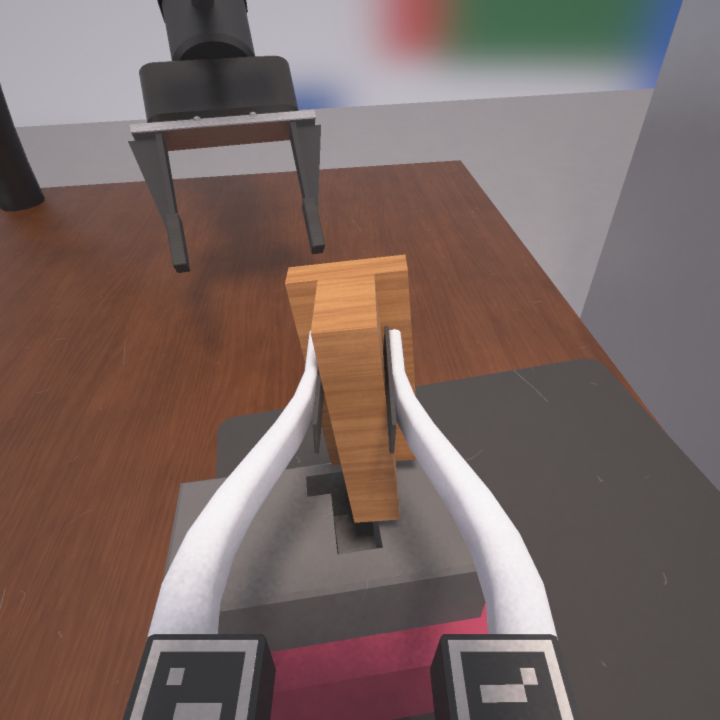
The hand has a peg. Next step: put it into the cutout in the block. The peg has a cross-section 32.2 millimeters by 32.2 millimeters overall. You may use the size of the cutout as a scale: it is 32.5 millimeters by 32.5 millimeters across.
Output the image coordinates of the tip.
(375, 479)
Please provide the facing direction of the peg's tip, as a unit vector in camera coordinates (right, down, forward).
[0.12, 0.76, 0.63]
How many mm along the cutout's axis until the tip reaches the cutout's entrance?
9.6 mm
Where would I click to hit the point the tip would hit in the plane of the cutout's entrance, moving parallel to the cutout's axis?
(376, 495)
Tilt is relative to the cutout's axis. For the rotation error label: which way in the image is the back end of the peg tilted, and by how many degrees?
Left, 5°
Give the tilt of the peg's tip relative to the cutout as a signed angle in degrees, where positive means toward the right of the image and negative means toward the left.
+5°
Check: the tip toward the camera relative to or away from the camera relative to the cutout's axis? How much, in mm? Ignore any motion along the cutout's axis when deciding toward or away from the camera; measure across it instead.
4.6 mm away
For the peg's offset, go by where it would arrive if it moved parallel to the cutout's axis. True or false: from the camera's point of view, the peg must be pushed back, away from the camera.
False
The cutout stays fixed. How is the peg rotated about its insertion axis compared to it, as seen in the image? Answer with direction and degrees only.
clockwise 8 degrees
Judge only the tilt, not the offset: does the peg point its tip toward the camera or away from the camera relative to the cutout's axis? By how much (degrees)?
1 degree toward
